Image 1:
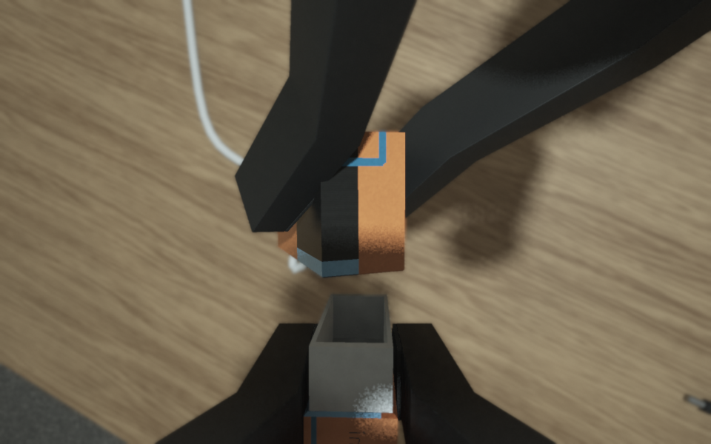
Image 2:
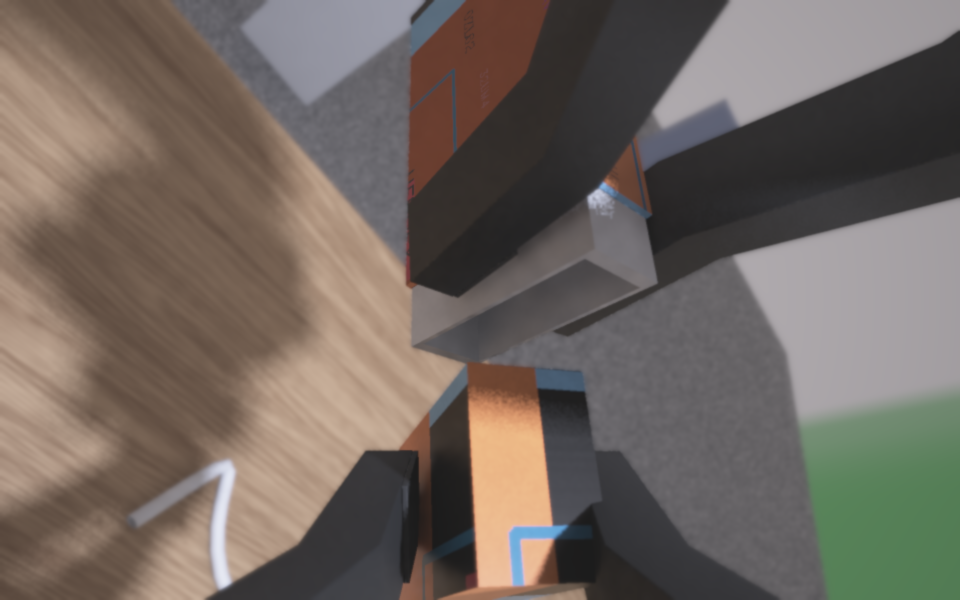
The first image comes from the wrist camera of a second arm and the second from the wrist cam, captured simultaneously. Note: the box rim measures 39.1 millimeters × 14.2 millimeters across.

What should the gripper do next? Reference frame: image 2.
Turn the gripped cover 23 degrees clockwise, as seen from its back end. Shift the gripped cover 8.3 mm right and 17.6 mm to the near side. Then guide it straight on.

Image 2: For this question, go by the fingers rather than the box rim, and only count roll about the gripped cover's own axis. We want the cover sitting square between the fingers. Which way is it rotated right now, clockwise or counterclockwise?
Right now it's rotated clockwise, by 20°.

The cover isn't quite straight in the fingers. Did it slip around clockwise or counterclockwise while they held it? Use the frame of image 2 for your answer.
It slipped around clockwise, 20 degrees.

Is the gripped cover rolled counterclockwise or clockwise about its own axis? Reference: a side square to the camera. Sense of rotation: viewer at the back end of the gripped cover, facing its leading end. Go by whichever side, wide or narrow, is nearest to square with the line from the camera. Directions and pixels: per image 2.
clockwise

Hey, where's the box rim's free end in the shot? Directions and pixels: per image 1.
[355, 315]

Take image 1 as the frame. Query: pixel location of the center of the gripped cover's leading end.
[332, 257]

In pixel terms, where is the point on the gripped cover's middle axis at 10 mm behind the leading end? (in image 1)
[331, 217]

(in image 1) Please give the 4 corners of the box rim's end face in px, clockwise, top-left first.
[330, 293], [387, 294], [393, 347], [308, 346]

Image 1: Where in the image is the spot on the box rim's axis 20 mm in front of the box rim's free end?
[356, 220]

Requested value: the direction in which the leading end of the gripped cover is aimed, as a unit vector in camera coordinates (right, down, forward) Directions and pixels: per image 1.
[0.01, 1.00, 0.10]

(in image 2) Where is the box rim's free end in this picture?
[523, 317]

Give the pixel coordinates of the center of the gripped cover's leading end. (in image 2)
[478, 413]

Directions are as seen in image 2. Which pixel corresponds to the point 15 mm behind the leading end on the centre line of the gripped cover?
[483, 503]

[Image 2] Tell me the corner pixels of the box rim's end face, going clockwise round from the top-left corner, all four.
[410, 347], [595, 248], [657, 283], [473, 366]

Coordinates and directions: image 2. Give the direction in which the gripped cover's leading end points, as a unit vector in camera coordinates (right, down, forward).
[-0.06, -0.88, 0.48]

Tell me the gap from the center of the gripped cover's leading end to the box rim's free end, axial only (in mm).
9.3

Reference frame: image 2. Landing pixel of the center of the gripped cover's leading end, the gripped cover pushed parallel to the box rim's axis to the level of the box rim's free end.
[476, 363]

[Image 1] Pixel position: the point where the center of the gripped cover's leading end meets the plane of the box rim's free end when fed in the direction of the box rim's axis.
[332, 294]
